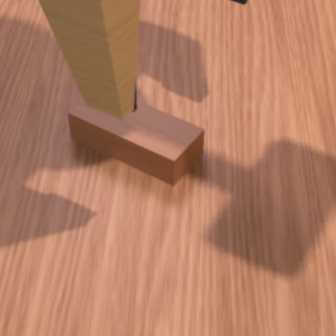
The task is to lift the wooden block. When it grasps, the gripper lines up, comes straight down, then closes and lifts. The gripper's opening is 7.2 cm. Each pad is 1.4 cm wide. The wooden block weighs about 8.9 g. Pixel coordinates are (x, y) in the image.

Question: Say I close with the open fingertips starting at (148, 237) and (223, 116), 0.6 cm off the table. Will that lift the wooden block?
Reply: No.
